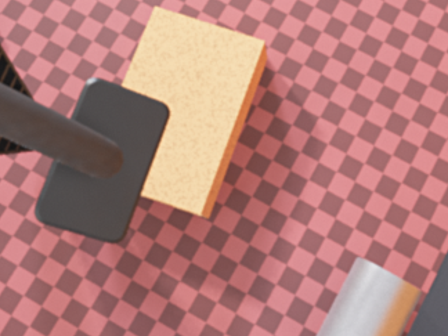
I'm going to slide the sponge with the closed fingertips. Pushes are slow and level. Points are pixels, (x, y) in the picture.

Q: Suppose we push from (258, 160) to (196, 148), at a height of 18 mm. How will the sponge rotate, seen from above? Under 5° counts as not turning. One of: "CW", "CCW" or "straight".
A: CW
